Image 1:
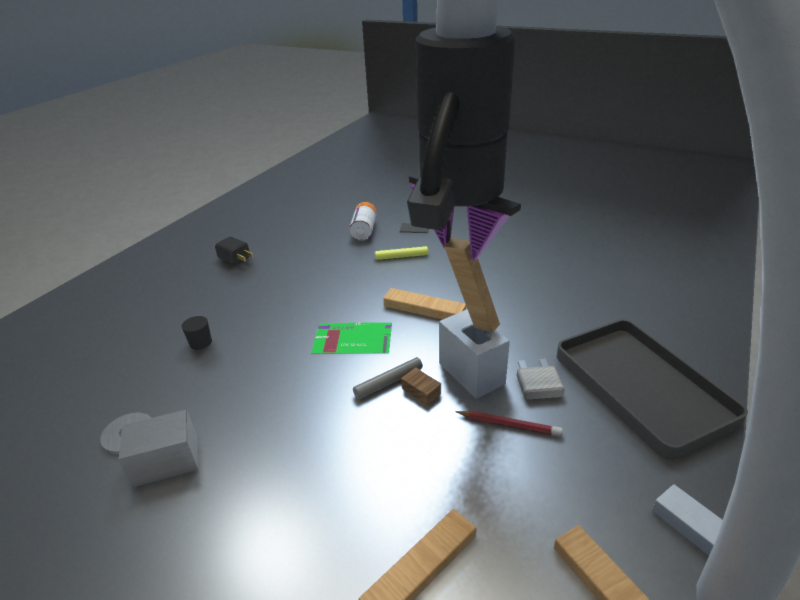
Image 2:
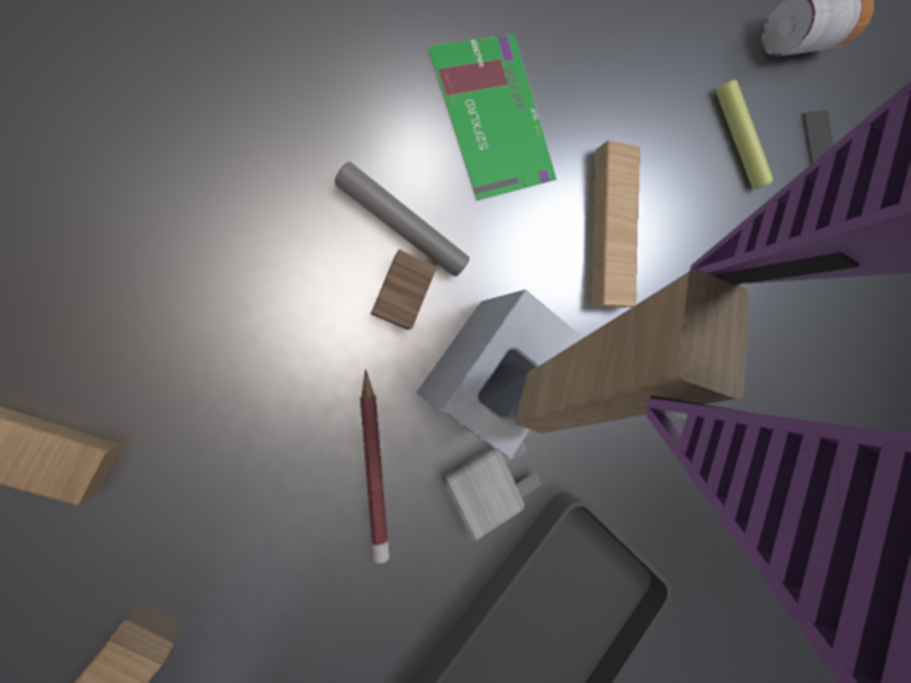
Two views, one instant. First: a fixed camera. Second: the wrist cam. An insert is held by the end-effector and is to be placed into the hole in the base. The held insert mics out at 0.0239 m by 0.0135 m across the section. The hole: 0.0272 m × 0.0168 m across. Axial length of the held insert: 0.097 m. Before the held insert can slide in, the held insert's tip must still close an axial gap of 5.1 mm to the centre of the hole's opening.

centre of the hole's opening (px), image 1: (476,334)
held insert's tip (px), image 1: (486,325)
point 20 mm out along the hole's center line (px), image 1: (477,317)
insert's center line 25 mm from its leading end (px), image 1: (480,305)
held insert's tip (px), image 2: (536,402)
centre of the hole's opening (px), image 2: (508,383)
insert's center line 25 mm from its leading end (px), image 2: (560,392)
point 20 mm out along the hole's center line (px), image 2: (530,388)
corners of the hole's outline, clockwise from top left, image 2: (511,346), (540,368), (506,421), (476,399)
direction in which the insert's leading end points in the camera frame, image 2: [-0.16, 0.28, 0.94]
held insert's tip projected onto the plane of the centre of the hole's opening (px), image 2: (530,400)
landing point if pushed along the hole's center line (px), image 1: (486,329)
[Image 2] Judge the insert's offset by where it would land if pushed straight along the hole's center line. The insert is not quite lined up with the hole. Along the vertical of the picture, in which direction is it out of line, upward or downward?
Downward
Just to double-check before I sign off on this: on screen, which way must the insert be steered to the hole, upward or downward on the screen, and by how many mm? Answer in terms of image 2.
Upward, 4.5 mm
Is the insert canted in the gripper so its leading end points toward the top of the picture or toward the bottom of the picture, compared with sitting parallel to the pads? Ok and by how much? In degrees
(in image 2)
down, 13 degrees
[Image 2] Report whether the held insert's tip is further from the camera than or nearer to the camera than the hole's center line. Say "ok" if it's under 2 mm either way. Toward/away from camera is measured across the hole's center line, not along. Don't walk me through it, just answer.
further
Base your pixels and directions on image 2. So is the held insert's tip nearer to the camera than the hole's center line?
no
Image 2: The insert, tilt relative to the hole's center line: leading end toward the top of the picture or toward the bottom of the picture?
down
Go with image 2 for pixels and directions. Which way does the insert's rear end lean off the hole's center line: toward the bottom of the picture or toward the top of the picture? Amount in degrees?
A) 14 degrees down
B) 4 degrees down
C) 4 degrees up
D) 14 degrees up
D
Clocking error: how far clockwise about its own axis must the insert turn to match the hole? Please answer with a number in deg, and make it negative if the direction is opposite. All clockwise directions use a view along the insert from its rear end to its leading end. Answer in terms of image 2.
15
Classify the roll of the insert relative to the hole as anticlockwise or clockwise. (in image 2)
anticlockwise
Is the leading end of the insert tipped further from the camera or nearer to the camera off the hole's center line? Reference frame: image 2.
further
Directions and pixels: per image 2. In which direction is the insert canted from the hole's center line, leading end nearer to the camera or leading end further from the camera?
further
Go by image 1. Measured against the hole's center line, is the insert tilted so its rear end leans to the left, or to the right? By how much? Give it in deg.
left, 18 degrees
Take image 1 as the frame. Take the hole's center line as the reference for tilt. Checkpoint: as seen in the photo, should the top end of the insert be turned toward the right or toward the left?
right
